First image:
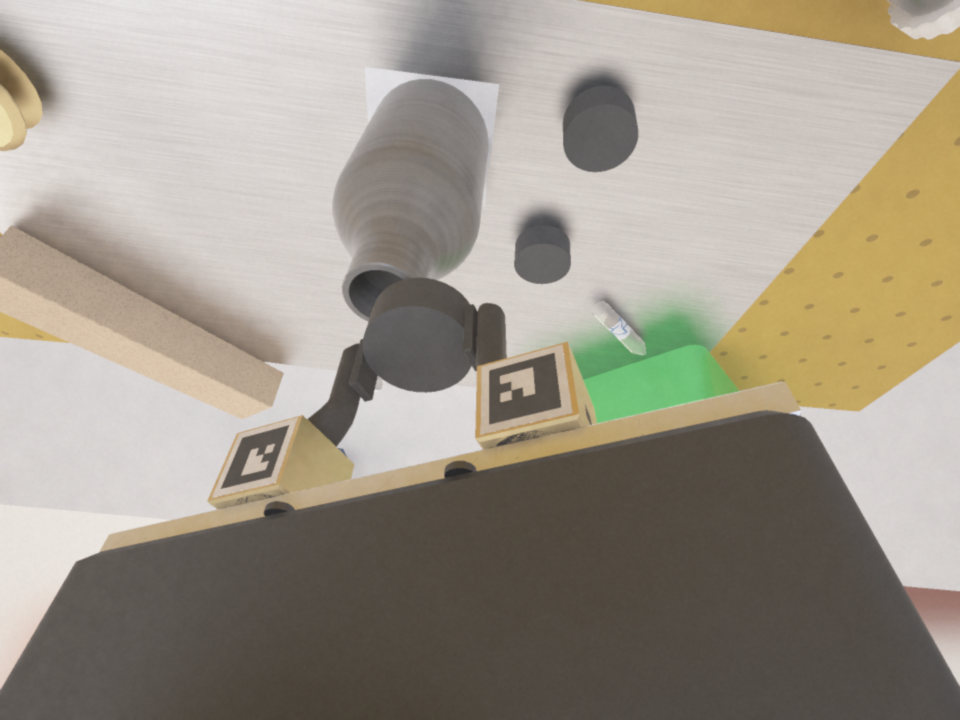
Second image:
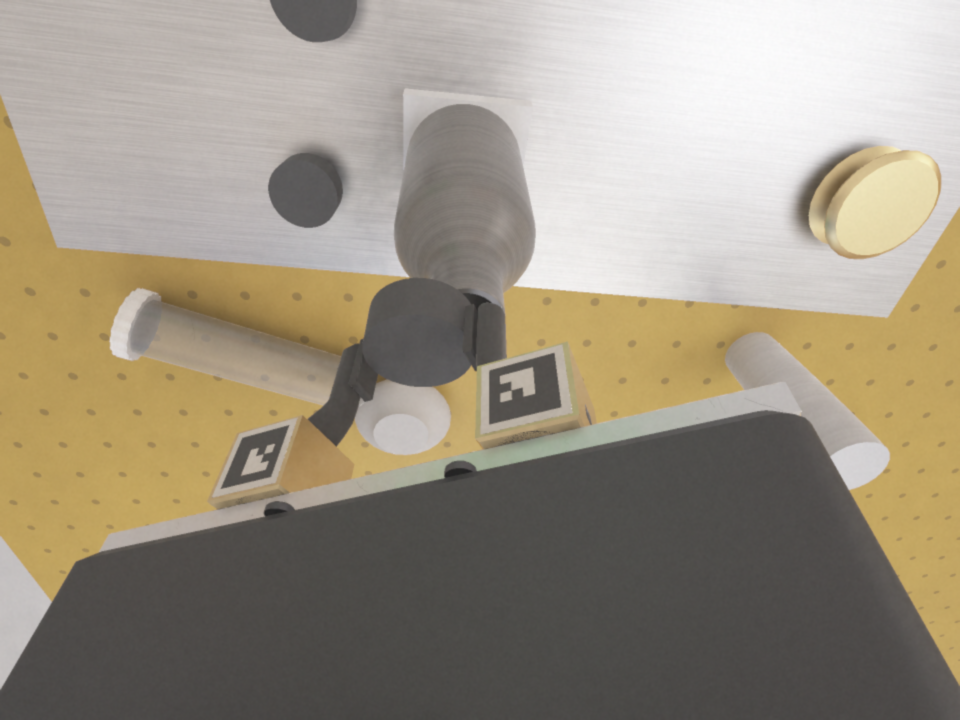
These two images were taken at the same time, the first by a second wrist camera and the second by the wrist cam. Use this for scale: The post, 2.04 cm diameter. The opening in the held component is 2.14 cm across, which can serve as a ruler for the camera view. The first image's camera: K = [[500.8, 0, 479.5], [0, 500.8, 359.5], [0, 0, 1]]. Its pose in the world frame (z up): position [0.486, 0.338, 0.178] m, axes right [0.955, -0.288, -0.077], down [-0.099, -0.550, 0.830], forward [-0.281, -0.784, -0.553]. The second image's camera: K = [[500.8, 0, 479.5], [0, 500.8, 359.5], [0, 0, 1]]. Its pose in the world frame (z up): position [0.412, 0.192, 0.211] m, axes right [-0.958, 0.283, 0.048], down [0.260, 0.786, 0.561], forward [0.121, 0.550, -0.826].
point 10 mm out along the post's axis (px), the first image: (373, 323)
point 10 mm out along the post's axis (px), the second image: (467, 344)
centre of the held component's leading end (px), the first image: (424, 321)
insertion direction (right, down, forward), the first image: [0.06, -0.71, 0.70]

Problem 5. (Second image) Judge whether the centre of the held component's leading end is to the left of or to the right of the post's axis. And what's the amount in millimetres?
left, 11 mm

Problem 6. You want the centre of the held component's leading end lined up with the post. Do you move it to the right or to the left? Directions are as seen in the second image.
right

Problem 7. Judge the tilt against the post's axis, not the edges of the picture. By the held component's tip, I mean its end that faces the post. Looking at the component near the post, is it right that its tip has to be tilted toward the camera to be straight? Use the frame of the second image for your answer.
No
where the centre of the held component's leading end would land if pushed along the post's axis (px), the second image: (423, 307)
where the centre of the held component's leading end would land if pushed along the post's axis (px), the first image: (426, 311)
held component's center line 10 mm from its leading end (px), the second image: (419, 346)
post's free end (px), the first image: (381, 297)
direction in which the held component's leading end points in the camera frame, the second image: [-0.01, -0.77, 0.64]
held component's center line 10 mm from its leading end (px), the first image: (419, 346)
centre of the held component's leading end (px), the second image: (422, 316)
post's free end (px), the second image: (466, 318)

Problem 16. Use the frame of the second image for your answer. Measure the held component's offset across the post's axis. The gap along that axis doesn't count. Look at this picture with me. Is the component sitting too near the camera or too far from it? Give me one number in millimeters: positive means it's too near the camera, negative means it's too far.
+3 mm

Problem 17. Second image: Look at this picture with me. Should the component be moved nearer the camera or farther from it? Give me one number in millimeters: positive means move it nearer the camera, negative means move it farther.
-3 mm
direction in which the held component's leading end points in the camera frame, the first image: [0.04, -0.65, 0.76]

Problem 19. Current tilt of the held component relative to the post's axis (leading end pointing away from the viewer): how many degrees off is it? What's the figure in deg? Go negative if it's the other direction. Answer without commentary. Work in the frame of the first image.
5.5

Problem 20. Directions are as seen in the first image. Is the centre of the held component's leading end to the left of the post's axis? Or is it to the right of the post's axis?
right

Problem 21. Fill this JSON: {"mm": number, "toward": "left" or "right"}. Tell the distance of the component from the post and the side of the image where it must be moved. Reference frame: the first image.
{"mm": 12, "toward": "left"}
